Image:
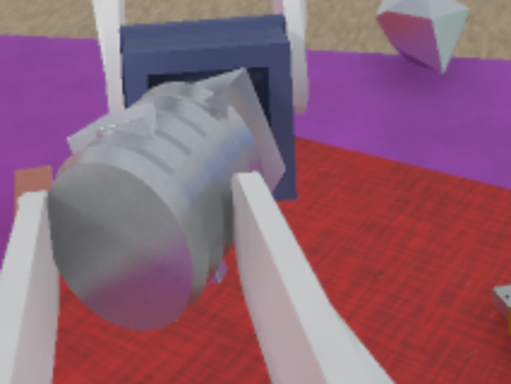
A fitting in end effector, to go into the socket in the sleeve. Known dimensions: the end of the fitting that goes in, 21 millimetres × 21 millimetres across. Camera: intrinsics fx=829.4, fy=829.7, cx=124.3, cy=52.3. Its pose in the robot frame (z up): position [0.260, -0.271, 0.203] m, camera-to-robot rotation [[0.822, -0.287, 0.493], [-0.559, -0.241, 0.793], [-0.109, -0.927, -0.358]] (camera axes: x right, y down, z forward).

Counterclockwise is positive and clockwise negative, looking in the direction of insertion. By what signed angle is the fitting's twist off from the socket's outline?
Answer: +19°

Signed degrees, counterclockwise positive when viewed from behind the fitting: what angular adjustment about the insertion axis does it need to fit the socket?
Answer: -19

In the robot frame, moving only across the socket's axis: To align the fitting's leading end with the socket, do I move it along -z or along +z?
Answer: -z

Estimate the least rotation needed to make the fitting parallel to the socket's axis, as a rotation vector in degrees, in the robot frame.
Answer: [0, 4, 22]

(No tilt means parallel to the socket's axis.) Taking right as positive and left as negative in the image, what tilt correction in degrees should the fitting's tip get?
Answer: -22°

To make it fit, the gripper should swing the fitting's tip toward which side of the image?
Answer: Left

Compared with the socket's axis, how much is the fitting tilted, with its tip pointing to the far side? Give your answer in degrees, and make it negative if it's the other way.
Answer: -1

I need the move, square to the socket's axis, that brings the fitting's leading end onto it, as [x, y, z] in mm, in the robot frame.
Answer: [-1.1, 0.6, -1.4]

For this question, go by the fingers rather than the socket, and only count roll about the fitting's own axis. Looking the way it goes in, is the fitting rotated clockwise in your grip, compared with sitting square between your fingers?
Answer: No

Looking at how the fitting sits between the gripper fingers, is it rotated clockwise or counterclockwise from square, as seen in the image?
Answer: Counterclockwise

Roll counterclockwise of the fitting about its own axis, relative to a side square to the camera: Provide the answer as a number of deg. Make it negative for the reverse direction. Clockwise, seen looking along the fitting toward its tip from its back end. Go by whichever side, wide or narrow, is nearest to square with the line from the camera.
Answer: -31

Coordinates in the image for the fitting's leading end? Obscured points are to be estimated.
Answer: [218, 129]

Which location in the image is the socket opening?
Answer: [211, 128]

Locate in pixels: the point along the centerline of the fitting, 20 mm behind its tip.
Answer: [181, 172]

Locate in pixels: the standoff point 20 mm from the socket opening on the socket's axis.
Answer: [216, 164]

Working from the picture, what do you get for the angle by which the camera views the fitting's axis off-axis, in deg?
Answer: 29

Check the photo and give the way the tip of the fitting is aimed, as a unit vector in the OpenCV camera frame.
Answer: [0.41, -0.28, 0.87]

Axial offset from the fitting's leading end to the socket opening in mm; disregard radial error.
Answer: 5.4 mm

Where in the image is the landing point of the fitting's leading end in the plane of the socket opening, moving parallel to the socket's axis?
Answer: [216, 121]

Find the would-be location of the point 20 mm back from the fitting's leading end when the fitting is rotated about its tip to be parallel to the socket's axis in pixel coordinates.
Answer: [224, 167]
